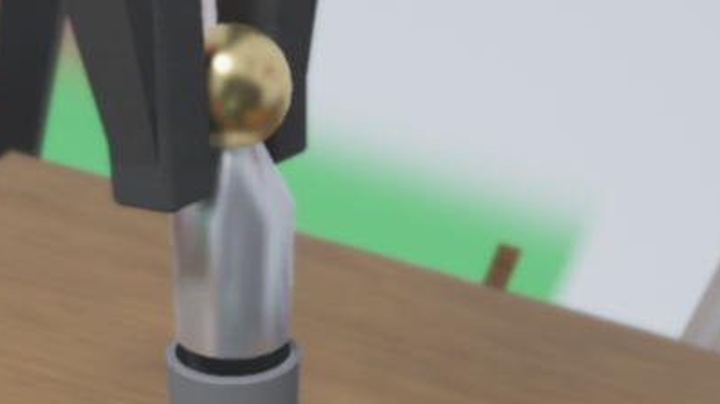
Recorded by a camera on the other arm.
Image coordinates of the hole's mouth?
(232,349)
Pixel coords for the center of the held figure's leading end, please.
(232,334)
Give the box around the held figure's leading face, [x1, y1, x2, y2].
[179, 311, 286, 359]
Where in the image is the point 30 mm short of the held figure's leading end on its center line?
(231,108)
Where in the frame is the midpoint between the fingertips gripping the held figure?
(217,175)
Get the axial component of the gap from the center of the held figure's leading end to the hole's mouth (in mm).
2.2 mm
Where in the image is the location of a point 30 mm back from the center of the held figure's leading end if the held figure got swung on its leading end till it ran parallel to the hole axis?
(229,107)
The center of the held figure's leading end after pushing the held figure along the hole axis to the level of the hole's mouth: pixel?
(232,349)
